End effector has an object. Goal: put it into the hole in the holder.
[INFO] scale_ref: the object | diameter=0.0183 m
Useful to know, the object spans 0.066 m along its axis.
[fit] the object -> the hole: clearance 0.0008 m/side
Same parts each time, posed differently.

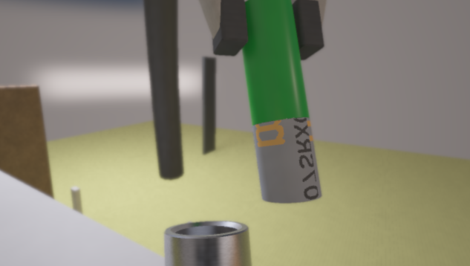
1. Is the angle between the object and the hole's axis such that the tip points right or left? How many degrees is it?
2.5° right
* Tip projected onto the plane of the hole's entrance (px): [293, 222]
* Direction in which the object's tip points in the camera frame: [0.11, 0.99, -0.10]
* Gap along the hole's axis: 7.5 mm

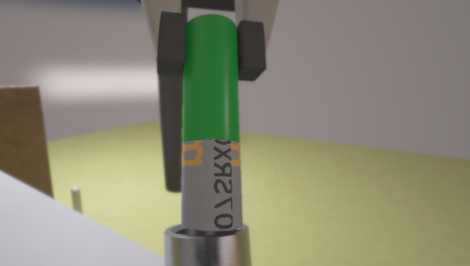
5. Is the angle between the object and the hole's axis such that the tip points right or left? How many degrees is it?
3.1° left
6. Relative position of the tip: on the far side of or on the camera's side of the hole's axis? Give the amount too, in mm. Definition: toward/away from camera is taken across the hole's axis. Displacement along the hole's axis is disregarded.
4.9 mm to the camera's side
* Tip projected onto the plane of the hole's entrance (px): [212, 230]
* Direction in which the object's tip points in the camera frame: [0.00, 0.98, -0.21]
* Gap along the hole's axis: 1.1 mm

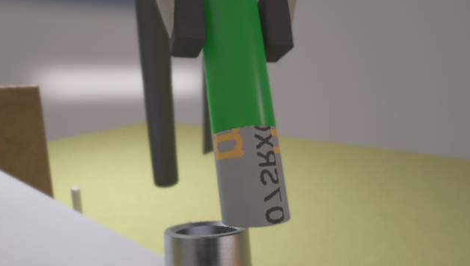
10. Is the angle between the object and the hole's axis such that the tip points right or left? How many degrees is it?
2.7° right
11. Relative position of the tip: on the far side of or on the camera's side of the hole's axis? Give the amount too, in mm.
10.6 mm to the camera's side
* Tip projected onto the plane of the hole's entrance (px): [256, 232]
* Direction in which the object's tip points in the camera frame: [0.10, 0.98, -0.17]
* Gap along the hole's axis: 3.1 mm
